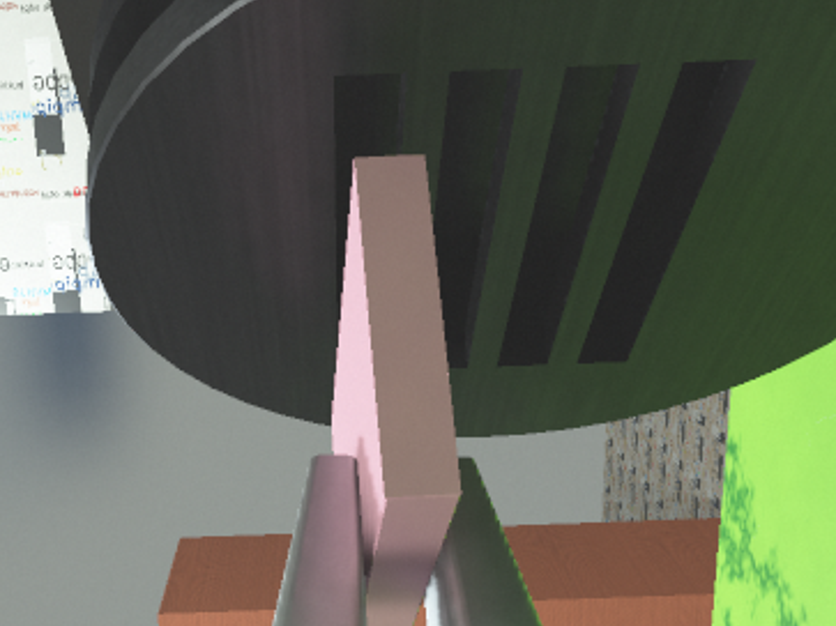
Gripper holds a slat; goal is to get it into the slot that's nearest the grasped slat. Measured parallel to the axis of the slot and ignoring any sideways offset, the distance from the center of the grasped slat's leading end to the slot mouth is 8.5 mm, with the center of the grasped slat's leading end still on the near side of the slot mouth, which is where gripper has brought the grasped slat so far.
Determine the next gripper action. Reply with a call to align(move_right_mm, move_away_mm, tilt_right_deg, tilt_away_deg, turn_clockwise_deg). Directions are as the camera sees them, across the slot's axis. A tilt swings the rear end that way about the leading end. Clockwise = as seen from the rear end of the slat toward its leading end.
align(0.0, 0.0, -2, -1, -3)
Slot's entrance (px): (365, 251)
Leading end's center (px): (369, 313)
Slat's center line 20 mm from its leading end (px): (382, 470)
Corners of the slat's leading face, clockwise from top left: (354, 155), (424, 153), (379, 420), (331, 422)
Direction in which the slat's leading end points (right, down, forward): [-0.07, -0.95, 0.30]
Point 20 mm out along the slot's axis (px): (373, 401)
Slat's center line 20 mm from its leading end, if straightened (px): (376, 469)
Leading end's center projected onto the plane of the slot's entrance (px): (365, 251)
